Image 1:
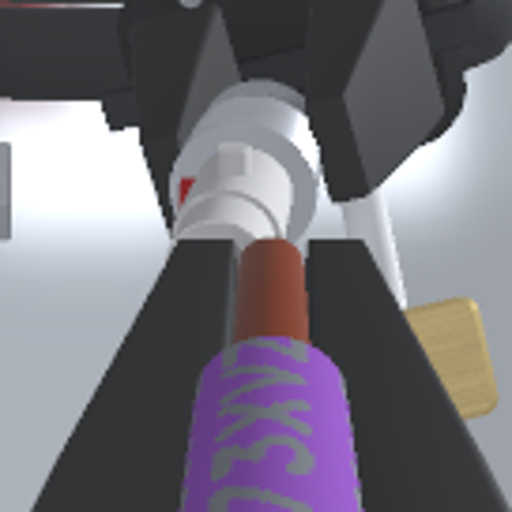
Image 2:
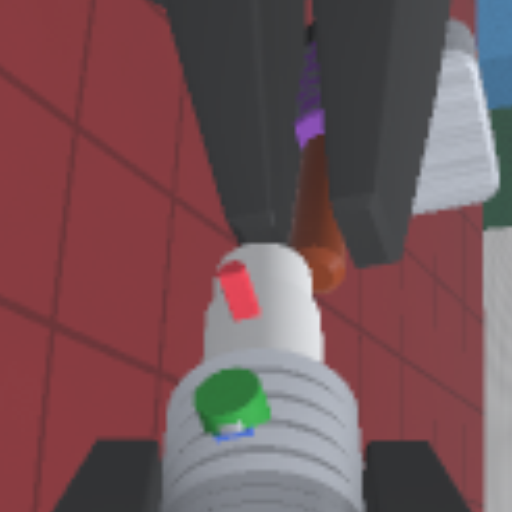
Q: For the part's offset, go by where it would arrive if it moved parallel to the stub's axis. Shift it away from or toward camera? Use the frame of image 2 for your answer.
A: Toward

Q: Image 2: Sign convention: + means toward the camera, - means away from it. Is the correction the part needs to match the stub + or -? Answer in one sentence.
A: The correction is +.

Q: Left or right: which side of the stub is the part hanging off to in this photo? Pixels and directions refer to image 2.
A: left

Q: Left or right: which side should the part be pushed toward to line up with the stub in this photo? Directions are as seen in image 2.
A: right

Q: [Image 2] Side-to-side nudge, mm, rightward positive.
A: 7 mm

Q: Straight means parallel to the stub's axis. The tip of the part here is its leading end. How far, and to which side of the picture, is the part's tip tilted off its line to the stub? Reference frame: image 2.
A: 5° to the left
